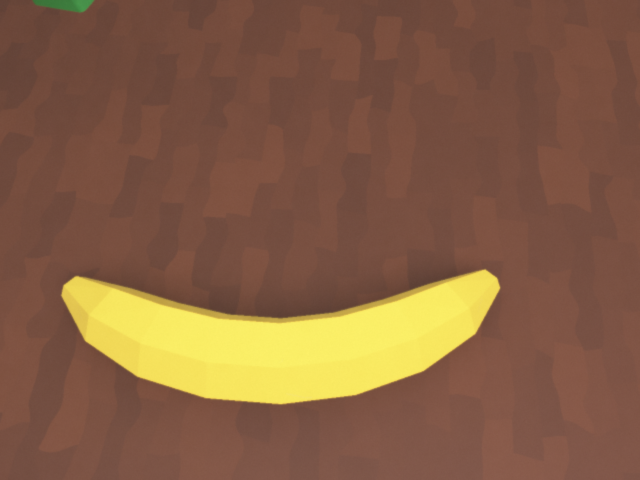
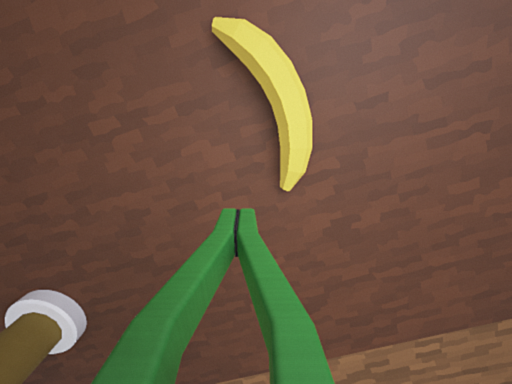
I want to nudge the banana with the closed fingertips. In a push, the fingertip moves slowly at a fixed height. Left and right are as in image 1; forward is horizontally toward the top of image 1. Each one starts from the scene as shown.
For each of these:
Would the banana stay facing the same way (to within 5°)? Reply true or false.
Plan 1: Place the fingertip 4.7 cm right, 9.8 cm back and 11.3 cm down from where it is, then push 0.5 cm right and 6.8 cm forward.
false
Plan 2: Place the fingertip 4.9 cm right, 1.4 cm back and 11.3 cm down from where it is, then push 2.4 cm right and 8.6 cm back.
false
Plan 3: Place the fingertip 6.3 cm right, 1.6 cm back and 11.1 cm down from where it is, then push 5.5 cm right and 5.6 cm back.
false
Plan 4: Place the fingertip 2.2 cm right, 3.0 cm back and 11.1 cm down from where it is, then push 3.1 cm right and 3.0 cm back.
false
